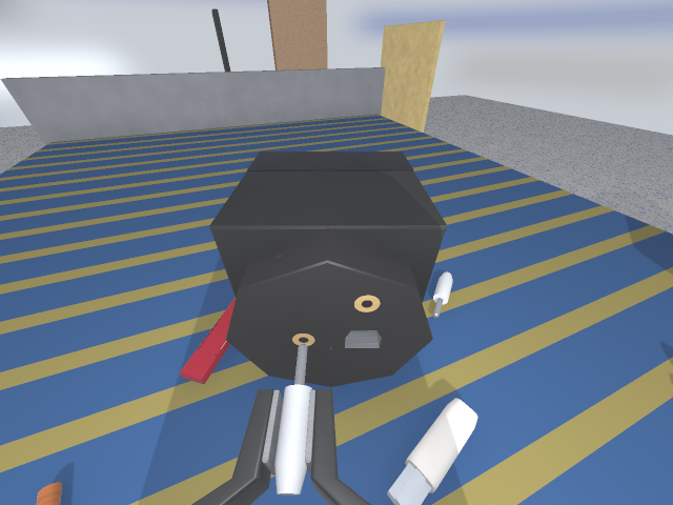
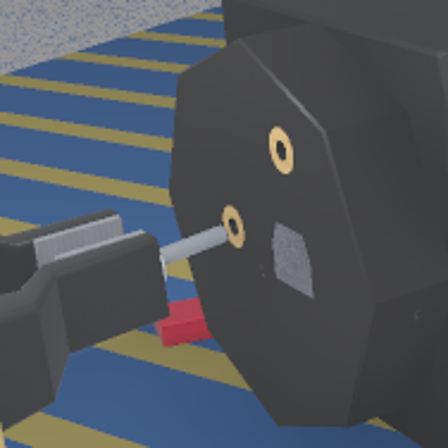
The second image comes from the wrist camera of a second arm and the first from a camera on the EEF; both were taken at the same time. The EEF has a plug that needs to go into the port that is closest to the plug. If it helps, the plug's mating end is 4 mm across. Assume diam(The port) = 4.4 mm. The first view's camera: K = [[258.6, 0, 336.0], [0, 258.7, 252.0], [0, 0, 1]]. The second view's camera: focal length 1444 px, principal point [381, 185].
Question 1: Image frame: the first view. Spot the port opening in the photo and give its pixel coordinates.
[303, 339]
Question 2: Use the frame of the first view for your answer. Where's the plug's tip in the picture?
[303, 345]
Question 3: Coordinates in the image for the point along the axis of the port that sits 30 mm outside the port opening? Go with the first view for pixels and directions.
[295, 415]
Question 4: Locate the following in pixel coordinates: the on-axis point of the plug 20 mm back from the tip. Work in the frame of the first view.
[298, 395]
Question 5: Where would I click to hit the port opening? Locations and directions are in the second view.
[233, 226]
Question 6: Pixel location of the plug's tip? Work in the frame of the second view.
[225, 232]
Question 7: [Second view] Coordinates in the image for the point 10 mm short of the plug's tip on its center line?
[186, 247]
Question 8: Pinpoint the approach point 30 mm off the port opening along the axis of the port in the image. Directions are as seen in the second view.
[112, 260]
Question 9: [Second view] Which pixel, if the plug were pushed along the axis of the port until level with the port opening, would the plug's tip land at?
[233, 230]
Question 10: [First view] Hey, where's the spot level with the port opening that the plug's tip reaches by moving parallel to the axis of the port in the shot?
[303, 341]
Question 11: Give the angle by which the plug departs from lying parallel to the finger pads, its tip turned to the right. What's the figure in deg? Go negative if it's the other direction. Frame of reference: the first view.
0
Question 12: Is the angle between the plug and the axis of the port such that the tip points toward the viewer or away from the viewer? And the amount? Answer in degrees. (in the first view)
Toward, 6°
